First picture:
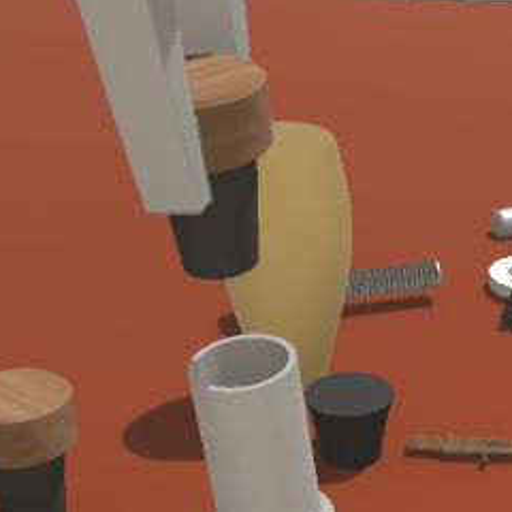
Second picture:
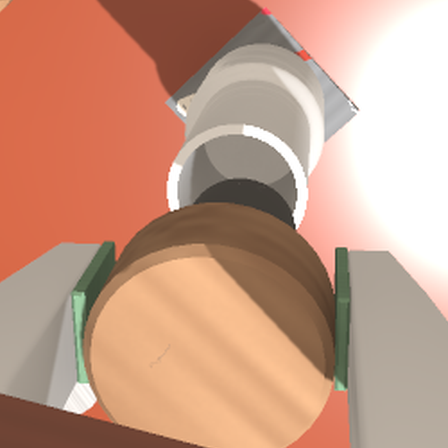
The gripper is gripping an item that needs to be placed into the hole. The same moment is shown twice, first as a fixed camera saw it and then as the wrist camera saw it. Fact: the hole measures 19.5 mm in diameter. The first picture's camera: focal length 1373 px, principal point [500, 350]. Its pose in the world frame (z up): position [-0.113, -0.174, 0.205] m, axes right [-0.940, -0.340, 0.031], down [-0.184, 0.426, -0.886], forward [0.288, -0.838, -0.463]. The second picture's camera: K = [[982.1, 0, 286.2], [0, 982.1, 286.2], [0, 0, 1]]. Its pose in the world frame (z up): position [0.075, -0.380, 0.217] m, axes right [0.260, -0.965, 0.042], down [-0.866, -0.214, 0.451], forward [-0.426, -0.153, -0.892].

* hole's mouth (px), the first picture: [242, 362]
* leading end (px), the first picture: [221, 261]
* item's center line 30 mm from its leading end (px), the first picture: [200, 121]
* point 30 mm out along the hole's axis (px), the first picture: [218, 232]
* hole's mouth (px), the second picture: [237, 193]
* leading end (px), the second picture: [241, 230]
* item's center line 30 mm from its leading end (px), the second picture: [217, 327]
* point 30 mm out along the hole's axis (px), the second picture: [218, 258]
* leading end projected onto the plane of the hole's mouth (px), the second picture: [252, 185]
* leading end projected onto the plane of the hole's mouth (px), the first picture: [238, 355]
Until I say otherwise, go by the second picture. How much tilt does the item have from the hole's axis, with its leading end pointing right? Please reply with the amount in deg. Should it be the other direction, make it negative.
0
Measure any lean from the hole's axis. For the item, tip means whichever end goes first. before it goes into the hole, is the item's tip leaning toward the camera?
yes
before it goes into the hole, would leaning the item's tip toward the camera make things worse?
yes
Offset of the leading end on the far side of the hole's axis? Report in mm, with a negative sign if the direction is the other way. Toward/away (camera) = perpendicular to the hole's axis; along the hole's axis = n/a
-2.0
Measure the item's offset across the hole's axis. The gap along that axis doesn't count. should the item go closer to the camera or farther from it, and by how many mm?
farther from the camera, 2.0 mm
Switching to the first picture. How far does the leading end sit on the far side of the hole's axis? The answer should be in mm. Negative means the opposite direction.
2.8
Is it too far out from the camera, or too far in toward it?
Too far out from the camera, 2.8 mm.
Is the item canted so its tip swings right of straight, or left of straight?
Left
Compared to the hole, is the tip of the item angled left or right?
Left.
